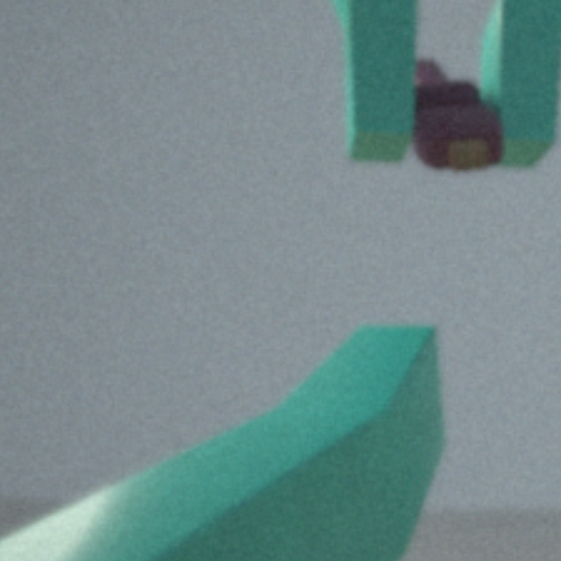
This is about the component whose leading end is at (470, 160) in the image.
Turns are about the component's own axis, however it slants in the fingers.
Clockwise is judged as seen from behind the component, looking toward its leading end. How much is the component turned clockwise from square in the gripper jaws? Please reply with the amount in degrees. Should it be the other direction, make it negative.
8.5
